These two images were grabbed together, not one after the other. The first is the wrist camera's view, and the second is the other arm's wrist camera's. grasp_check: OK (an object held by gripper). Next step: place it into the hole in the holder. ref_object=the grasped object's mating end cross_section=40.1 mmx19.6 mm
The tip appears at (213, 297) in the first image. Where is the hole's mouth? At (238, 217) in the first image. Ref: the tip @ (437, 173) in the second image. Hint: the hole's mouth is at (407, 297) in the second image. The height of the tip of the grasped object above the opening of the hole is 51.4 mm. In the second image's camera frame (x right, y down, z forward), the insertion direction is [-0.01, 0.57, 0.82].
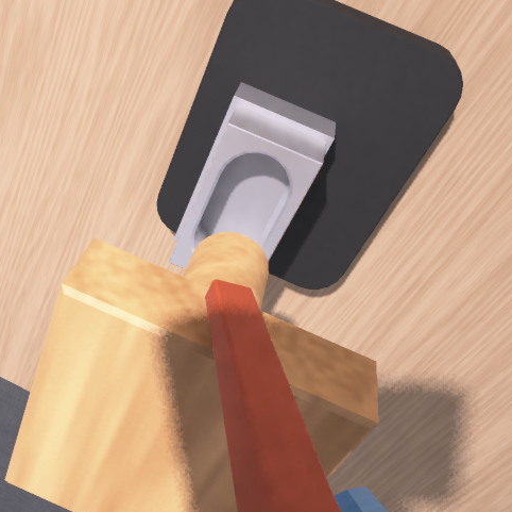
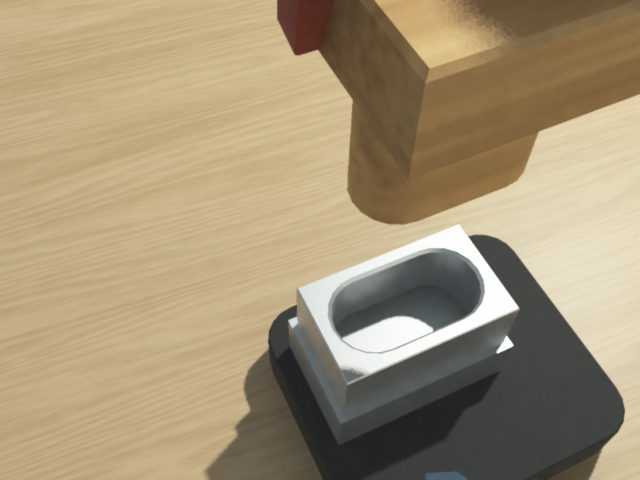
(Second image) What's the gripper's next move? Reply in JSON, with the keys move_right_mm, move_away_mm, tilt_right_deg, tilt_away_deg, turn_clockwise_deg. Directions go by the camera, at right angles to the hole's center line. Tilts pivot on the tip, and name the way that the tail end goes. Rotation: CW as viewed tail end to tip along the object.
{"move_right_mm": -0.6, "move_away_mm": -0.1, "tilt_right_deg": 0, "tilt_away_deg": 0, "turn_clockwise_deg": 0}
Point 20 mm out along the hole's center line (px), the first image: (229, 245)
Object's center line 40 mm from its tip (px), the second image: (471, 16)
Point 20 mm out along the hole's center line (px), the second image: (416, 256)
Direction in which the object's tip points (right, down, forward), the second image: [-0.01, 0.57, 0.82]
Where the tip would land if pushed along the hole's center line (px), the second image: (409, 298)
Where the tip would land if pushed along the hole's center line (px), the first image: (240, 216)
